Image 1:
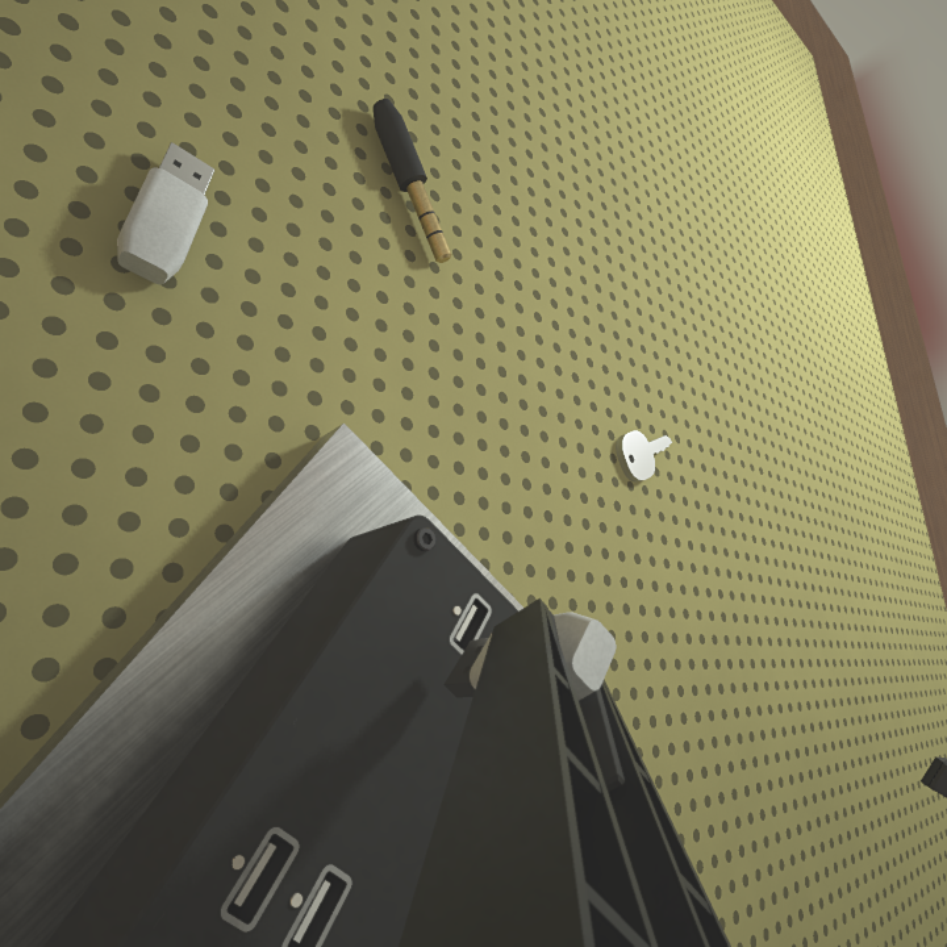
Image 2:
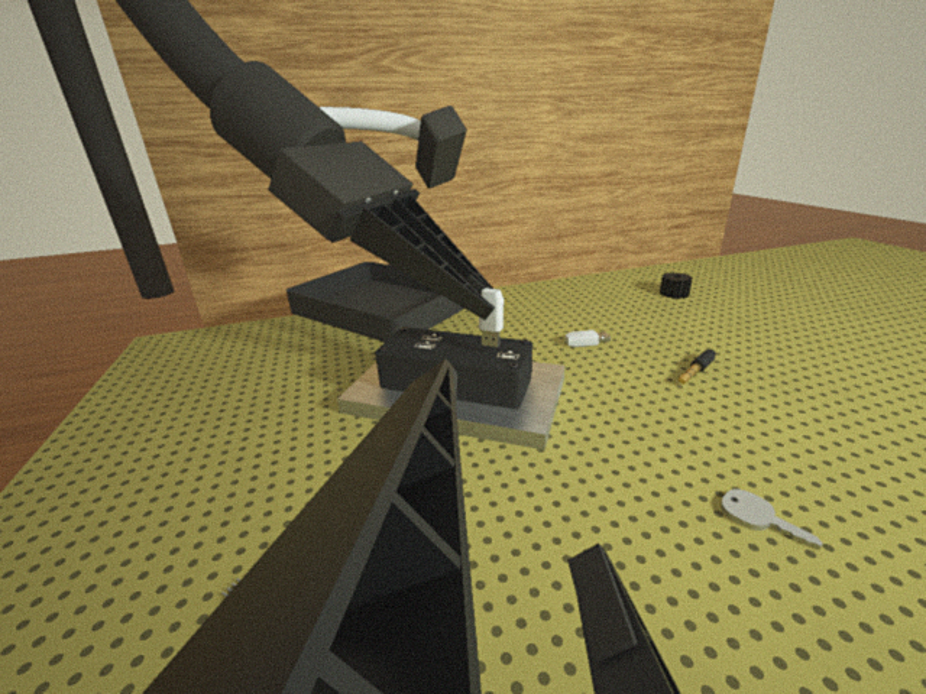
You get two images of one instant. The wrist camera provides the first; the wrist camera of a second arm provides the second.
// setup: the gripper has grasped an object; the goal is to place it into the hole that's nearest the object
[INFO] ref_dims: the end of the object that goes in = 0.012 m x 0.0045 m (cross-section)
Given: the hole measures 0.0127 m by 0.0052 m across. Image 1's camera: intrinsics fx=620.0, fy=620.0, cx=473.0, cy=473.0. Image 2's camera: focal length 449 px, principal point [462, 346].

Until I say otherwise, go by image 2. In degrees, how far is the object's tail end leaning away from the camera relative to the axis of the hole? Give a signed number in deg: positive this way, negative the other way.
4.4
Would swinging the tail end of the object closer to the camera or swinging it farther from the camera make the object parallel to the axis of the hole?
closer
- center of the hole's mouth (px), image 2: [508, 355]
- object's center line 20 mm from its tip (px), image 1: [523, 662]
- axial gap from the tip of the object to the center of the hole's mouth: 7 mm
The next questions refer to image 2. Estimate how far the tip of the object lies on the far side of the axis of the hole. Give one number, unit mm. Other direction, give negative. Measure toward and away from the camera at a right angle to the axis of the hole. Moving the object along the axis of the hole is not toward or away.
4
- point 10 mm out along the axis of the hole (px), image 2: [508, 342]
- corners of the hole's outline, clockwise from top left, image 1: [475, 596], [489, 610], [466, 653], [452, 640]
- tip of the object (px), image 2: [490, 345]
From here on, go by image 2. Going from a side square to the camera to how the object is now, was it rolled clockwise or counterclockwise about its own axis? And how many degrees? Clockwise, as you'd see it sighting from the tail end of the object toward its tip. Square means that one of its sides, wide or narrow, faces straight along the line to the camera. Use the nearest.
Hard to tell from this view: somewhere between 27.0° clockwise and 13.0° counterclockwise. I'd look again from closer, or from another side.
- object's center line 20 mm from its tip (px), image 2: [490, 317]
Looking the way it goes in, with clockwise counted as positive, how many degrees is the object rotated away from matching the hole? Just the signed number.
+4.2
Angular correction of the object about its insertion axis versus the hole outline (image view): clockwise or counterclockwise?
counterclockwise
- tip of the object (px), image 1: [463, 668]
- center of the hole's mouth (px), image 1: [471, 624]
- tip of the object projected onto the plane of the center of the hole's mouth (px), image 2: [490, 353]
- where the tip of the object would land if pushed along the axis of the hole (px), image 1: [445, 668]
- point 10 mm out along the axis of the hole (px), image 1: [499, 621]
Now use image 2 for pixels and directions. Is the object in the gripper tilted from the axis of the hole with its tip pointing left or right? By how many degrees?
1.3° left
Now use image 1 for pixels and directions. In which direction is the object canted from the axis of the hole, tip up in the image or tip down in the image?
down
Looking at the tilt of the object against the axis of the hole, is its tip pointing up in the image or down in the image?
down
